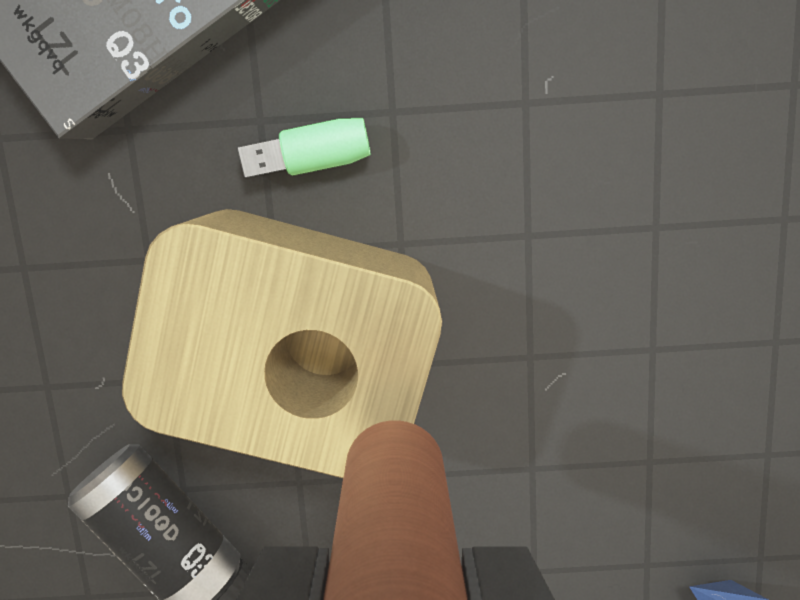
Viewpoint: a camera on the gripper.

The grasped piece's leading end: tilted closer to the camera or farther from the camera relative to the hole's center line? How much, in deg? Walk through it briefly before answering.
Leading end at [394, 464]
30 mm back along its center line: [395, 535]
If it were straight, that would be at [394, 539]
The difference has a component of 4.3 px closer to the camera
At about 4.84 px/mm, that's 4.3 / 4.84 = 0.9 mm
Its tail end leans asin(0.9 / 30) = 2° that way, so its leading end points farther from the camera
So: Farther, 2°
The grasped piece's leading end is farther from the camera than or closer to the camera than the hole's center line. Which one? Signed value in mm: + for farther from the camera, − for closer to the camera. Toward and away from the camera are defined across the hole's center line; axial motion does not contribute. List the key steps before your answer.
Leading end at [394, 464], hole at [311, 374]
Gap along the axis ≈ 15.1 mm
Pushed straight in, it lands at [394, 436]
Its miss has a component of 47.9 px farther from the camera
Scale that way ≈ 3.77 px/mm
Offset = 47.9 / 3.77 = 12.7 mm
So: 12.7
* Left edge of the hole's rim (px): [264, 367]
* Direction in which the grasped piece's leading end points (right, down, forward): [0.00, -0.20, 0.98]
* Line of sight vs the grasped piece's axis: 25°
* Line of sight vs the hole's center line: 20°
